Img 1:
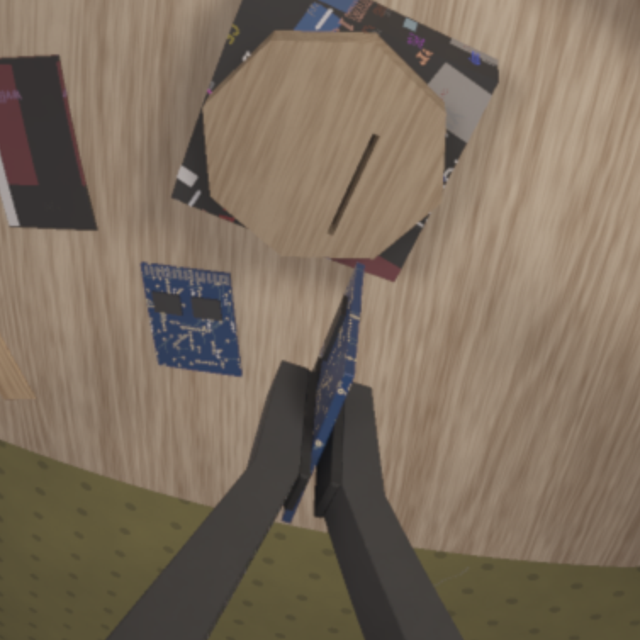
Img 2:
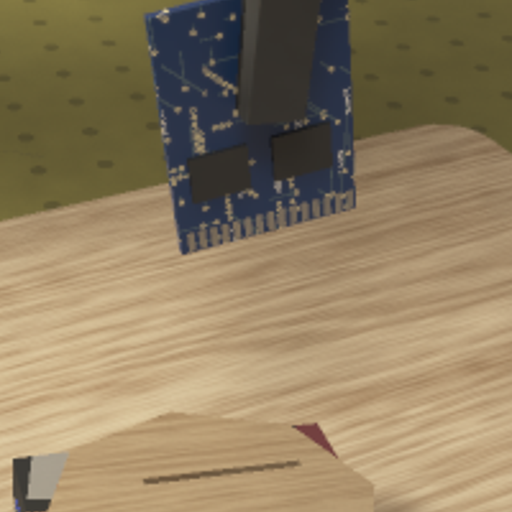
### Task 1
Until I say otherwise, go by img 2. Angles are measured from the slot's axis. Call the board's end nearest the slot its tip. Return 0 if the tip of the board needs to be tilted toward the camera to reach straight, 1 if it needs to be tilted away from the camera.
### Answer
0

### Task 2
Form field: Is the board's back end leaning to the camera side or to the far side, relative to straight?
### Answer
The back end leans 9° to the camera side.

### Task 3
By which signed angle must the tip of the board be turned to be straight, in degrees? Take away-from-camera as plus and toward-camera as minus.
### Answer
-9°

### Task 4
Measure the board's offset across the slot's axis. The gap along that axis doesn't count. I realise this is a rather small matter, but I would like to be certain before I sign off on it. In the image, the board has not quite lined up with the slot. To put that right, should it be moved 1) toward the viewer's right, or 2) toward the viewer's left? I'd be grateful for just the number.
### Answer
2

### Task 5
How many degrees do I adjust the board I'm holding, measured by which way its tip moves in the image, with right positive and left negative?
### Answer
-9°

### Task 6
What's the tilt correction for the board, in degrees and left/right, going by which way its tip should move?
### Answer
9° left

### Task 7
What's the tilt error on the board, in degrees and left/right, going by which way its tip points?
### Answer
9° right

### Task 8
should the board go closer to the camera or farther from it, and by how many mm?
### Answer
closer to the camera, 1.6 mm

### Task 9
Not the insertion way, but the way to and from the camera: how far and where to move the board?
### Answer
1.6 mm closer to the camera

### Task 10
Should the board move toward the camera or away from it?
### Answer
toward
